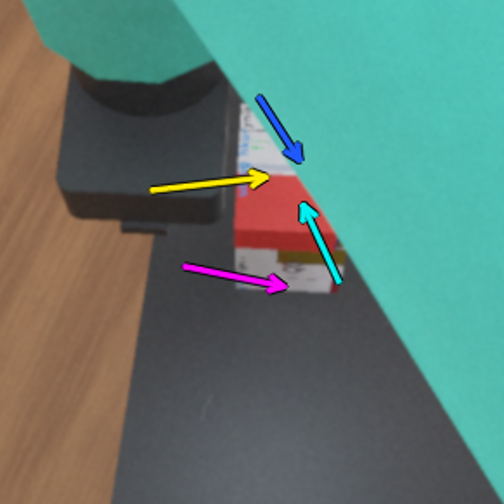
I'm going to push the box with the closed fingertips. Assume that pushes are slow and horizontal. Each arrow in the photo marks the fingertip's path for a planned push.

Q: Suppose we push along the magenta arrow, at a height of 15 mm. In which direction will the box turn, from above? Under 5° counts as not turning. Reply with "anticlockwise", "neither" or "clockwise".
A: anticlockwise
